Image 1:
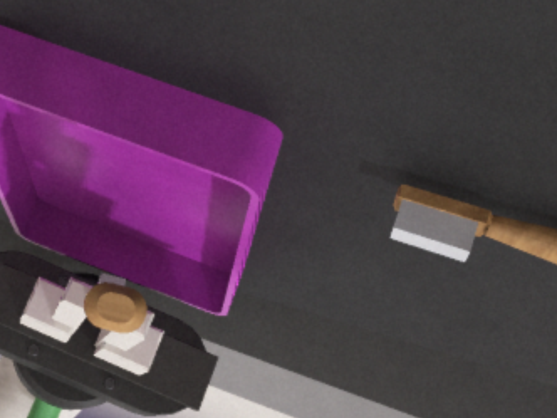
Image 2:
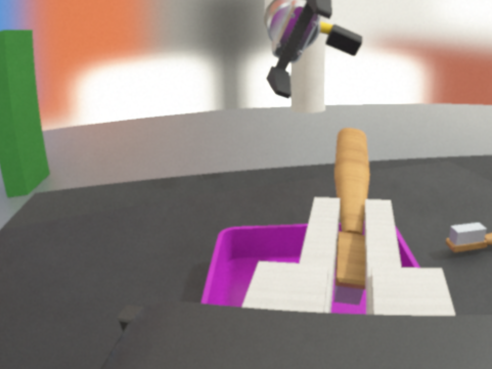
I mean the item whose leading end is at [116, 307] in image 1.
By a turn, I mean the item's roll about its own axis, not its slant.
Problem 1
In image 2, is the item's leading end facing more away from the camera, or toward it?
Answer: Away
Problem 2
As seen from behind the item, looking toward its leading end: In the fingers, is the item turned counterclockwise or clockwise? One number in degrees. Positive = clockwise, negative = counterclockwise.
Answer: +9
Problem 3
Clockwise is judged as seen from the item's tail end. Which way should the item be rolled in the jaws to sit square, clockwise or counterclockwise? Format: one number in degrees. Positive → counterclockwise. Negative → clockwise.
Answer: +9
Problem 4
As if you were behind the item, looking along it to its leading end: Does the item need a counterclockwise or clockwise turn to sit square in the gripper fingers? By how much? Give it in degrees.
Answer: 9° counterclockwise
